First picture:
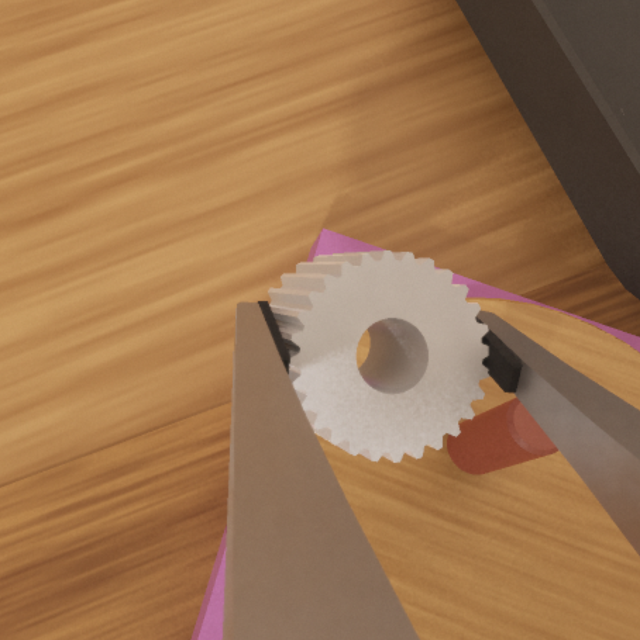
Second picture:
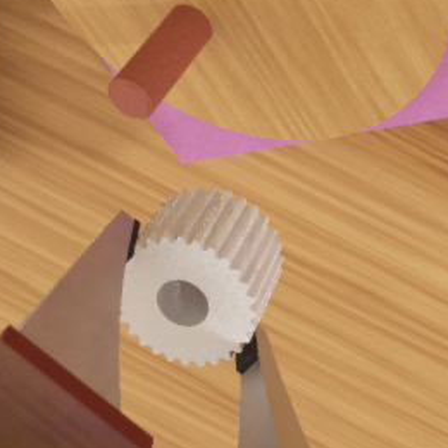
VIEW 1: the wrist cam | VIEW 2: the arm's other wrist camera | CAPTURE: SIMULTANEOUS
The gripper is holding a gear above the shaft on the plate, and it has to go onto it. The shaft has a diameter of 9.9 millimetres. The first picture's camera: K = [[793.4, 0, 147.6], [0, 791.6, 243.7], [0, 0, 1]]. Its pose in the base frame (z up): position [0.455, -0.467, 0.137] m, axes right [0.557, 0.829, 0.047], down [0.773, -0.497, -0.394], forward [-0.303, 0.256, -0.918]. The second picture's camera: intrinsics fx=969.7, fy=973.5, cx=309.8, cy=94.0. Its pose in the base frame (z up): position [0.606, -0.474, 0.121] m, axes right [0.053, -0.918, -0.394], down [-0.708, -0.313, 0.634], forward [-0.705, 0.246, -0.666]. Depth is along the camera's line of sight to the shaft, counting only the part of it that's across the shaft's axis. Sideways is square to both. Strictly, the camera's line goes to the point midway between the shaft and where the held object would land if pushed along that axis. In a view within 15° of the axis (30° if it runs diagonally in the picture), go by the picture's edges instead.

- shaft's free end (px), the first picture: [539, 423]
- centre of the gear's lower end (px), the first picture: [339, 342]
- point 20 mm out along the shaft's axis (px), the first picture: [613, 395]
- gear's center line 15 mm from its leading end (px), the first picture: [379, 352]
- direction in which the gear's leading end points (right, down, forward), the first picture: [-0.13, 0.03, 0.99]
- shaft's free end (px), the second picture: [128, 101]
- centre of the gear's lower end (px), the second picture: [215, 248]
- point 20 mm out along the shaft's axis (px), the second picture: [69, 174]
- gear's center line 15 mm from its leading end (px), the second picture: [190, 290]
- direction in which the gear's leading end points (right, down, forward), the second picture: [0.23, -0.38, 0.90]
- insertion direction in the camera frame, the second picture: [0.39, -0.63, 0.67]
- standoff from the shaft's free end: 5.4 mm
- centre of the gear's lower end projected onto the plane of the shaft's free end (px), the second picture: [227, 228]
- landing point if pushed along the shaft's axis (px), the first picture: [330, 351]
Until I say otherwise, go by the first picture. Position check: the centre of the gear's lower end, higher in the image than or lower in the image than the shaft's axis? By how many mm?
higher, 25.7 mm
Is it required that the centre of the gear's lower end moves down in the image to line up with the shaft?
yes
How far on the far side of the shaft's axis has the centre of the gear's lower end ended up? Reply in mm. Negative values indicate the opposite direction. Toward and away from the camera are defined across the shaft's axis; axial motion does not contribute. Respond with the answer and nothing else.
-22.9
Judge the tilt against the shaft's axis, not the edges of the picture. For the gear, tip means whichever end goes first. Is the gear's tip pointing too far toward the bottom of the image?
No
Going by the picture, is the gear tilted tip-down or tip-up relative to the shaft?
tip-up
